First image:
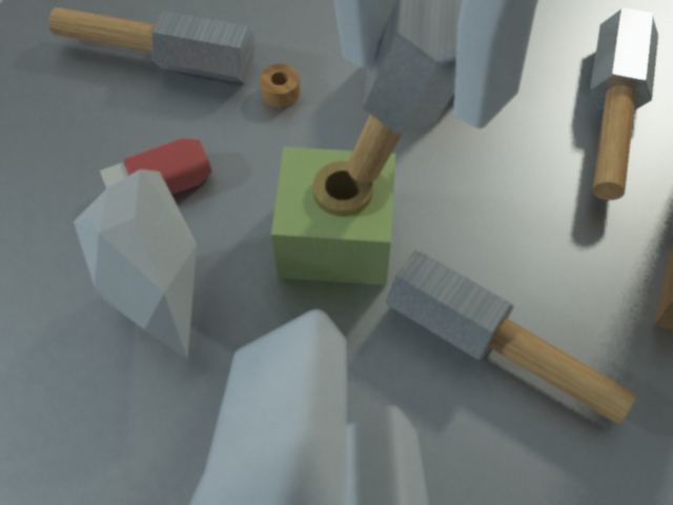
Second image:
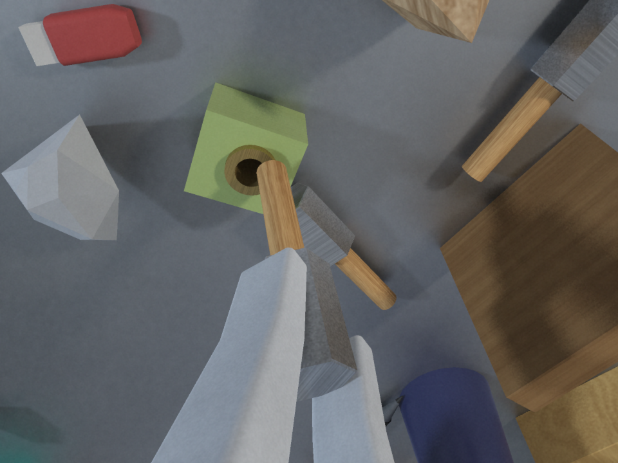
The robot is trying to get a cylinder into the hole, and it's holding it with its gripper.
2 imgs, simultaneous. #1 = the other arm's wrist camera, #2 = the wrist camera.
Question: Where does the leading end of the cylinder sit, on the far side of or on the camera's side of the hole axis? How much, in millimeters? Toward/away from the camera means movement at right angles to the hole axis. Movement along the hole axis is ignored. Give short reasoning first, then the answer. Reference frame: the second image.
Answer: The second image: tip at x=271, y=171, hole at x=250, y=172
The first image: tip at x=364, y=167, hole at x=342, y=185
Let g be the gap along the axis, d the offset away from the second image's camera, and s the offset to the right in the second image
s ≈ 7.8 mm
In the second image it looks -1.4 mm out along the axis: 0.48 g + 0.88 d - 0.04 s = -1.4
In the first image it looks 6.0 mm out along the axis: 0.57 g - 0.81 d + 0.15 s = 6.0
Solving: g = 3.8 mm, d = -3.3 mm
Answer: 3.3 mm to the camera's side
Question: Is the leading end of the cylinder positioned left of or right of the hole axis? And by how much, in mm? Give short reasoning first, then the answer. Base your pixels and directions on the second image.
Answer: Tip at x=271, y=171, hole at x=250, y=172
Gap along the axis ≈ 3.8 mm
Pushed straight in, it lands at x=271, y=167
Its miss has a component of 20.4 px right
Scale that way ≈ 2.61 px/mm
Offset = 20.4 / 2.61 = 7.8 mm
Answer: 7.8 mm right
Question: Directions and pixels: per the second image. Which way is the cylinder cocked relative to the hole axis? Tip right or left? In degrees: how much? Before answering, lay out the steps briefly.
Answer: Tip at x=271, y=171
50 mm back along its center line: x=292, y=277
If it were straight, that would be at x=269, y=253
The difference has a component of 26.2 px right
At about 3.3 px/mm, that's 26.2 / 3.3 = 7.9 mm
Its back end leans asin(7.9 / 50) = 9° that way, so its tip points left
Answer: 9 degrees left
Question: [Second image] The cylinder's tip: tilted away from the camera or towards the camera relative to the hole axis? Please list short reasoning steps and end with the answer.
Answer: Tip at x=271, y=171
50 mm back along its center line: x=292, y=277
If it were straight, that would be at x=269, y=253
The difference has a component of 27.0 px away from the camera
At about 2.56 px/mm, that's 27.0 / 2.56 = 10.5 mm
Its back end leans asin(10.5 / 50) = 12° that way, so its tip points towards the camera
Answer: towards
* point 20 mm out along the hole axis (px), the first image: x=342, y=149
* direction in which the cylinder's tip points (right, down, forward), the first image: [-0.19, 0.32, 0.93]
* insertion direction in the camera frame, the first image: [0.01, 0.50, 0.87]
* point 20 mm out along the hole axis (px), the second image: x=248, y=200
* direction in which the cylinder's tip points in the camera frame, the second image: [-0.19, -0.74, 0.64]
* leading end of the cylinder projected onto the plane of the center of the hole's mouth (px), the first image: x=363, y=174
